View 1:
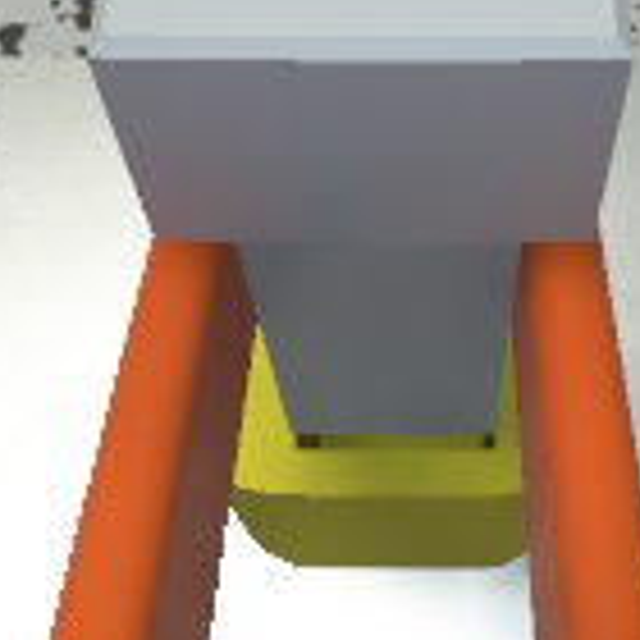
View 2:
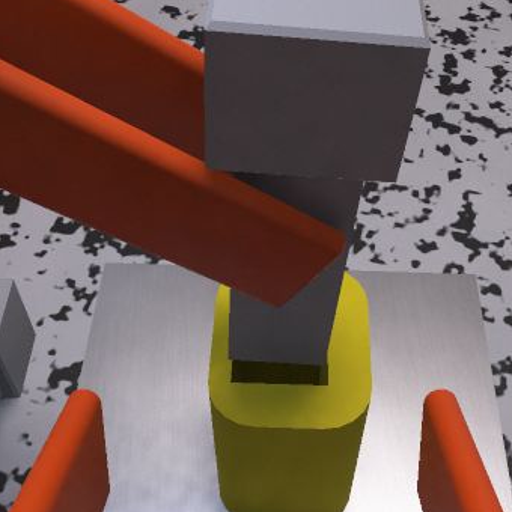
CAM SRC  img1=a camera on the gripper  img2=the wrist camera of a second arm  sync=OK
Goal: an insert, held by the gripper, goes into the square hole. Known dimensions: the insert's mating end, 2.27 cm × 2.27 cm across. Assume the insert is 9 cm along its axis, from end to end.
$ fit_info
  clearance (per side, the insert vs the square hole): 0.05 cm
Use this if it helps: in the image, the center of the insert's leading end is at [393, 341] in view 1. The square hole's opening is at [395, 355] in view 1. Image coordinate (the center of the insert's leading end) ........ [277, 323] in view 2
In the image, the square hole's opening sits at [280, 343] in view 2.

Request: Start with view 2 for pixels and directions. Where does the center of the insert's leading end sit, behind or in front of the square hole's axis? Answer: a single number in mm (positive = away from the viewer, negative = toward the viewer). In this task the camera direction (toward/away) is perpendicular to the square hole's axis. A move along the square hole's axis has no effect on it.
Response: 0
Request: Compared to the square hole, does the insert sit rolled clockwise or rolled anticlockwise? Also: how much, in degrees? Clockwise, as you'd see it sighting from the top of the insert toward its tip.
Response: 0.0°
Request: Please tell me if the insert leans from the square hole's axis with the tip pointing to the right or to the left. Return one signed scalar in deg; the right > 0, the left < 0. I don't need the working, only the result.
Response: -3.1
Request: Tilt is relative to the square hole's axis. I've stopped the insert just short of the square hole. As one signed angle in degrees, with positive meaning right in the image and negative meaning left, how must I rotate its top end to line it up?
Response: -3.1°
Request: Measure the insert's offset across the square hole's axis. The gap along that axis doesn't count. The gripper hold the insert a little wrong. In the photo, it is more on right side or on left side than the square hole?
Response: Left side
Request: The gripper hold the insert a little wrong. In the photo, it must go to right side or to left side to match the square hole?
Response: Right side
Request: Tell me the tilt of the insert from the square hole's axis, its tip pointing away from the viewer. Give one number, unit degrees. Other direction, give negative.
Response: -0.1
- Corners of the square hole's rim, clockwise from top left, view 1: [300, 263], [493, 264], [496, 450], [293, 449]
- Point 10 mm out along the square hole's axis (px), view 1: [394, 330]
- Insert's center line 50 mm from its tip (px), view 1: [381, 138]
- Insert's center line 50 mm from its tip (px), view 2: [295, 170]
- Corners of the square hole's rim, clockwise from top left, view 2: [236, 304], [327, 307], [328, 385], [230, 382]
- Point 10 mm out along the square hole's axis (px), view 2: [281, 320]
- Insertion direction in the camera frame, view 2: [-0.02, 0.62, 0.79]
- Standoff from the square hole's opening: 9 mm
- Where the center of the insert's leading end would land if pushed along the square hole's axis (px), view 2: [277, 343]
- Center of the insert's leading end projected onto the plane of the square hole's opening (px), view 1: [395, 362]
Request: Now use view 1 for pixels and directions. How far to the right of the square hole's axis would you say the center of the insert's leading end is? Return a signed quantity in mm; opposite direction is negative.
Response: 0
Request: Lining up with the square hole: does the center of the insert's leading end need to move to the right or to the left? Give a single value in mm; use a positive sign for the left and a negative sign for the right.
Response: 0
